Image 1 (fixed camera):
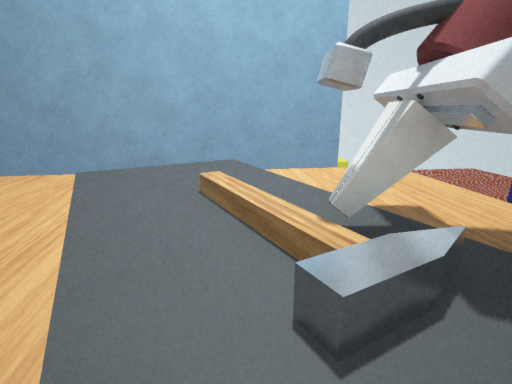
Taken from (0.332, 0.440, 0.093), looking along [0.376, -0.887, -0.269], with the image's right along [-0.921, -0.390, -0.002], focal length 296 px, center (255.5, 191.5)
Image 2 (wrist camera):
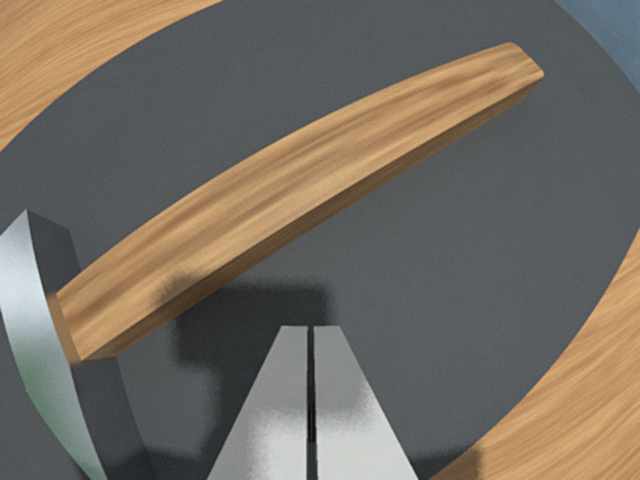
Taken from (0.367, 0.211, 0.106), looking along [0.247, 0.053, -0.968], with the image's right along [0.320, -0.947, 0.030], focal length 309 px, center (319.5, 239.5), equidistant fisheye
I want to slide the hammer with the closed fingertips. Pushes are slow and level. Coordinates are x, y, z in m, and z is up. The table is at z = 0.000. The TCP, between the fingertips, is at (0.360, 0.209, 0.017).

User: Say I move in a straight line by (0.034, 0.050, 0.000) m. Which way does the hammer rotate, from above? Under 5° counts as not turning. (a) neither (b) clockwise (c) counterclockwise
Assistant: c

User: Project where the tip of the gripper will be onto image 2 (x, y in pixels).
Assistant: (200, 189)

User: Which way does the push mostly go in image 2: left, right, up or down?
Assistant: up

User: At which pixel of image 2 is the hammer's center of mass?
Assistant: (80, 316)

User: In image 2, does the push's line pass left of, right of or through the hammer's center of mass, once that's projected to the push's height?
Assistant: Right of it

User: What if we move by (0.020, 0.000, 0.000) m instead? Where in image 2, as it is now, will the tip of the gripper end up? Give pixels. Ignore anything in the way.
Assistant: (333, 280)

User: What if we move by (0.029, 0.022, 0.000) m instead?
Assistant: (274, 229)
